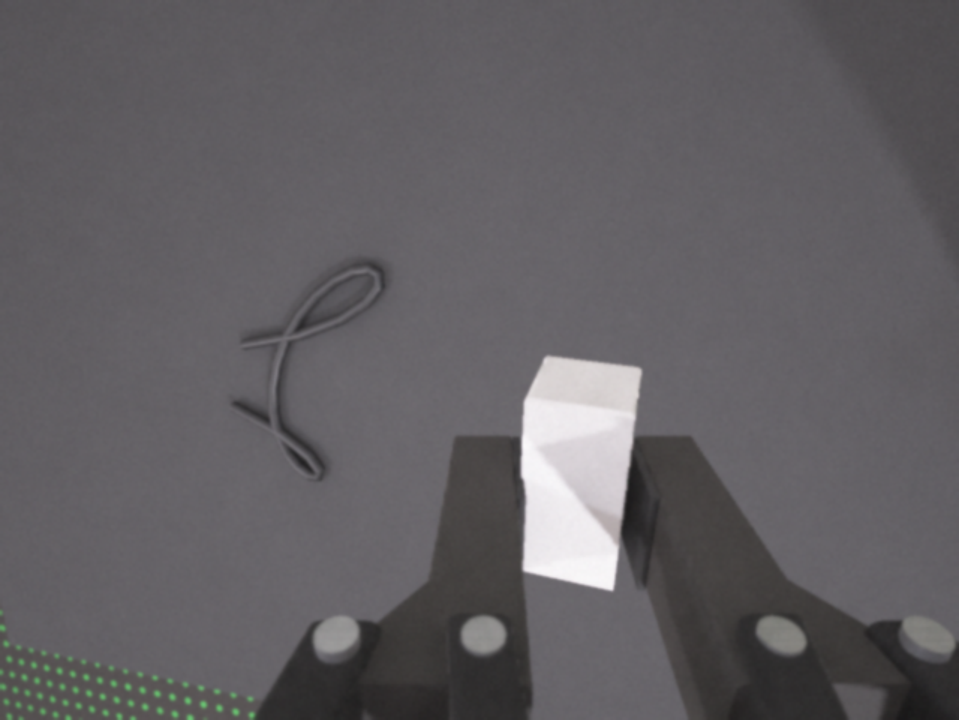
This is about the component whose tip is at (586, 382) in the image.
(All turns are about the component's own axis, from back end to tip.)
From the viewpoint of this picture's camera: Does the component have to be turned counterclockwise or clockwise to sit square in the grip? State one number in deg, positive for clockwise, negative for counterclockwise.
-17
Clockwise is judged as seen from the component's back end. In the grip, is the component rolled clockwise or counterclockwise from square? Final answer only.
counterclockwise
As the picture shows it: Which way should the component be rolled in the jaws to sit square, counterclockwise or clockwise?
counterclockwise
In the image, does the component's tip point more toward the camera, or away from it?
toward
